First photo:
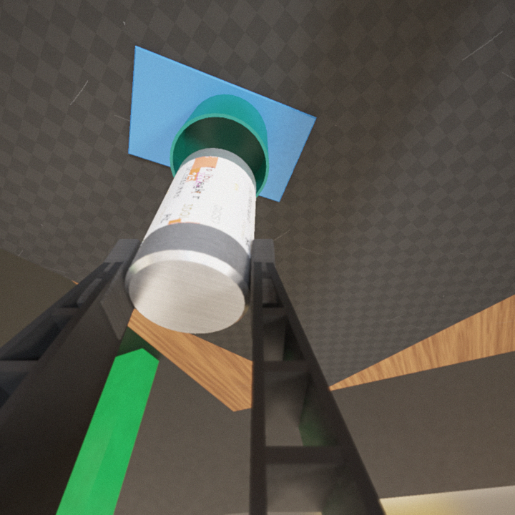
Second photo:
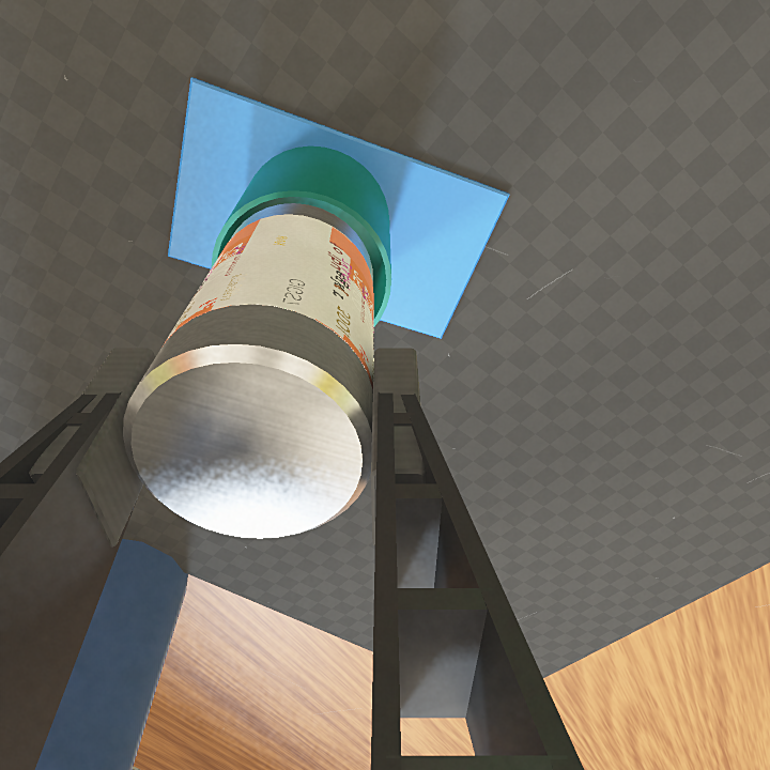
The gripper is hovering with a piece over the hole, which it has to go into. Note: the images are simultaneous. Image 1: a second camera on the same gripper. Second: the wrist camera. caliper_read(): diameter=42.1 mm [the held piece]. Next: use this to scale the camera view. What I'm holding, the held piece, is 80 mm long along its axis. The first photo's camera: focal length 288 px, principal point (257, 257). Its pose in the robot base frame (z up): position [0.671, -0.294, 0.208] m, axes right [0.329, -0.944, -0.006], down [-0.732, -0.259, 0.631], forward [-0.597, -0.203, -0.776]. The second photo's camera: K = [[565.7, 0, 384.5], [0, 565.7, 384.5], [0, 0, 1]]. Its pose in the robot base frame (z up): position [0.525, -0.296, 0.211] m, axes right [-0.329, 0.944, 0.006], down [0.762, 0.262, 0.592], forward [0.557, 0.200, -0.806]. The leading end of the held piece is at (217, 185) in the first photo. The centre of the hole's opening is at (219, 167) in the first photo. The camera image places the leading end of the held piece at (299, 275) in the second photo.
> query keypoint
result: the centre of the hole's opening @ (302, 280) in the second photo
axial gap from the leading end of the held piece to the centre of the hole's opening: 10 mm

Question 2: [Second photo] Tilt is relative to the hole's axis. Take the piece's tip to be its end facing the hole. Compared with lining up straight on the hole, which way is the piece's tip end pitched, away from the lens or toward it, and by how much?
Away from the lens, 3°

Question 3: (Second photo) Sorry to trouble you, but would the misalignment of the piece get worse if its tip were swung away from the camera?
Yes

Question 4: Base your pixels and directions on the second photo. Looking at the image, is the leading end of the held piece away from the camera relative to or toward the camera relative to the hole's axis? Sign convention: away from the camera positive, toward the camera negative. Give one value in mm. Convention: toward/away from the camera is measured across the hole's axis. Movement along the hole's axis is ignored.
-6
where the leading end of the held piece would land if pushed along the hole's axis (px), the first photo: (219, 177)
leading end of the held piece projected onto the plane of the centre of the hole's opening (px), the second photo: (303, 261)
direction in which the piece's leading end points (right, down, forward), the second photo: [-0.02, -0.55, 0.84]
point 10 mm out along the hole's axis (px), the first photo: (217, 174)
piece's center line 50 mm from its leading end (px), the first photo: (202, 244)
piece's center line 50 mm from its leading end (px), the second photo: (274, 366)

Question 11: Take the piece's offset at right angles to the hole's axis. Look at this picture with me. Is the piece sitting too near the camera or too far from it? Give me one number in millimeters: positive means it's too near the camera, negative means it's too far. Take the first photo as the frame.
-6 mm

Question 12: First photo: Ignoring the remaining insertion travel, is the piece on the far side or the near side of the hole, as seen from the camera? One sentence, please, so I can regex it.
It is on the far side.

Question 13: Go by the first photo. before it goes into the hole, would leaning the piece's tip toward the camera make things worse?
yes

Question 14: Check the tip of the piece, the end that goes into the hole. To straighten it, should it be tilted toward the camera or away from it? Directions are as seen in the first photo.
Away from it
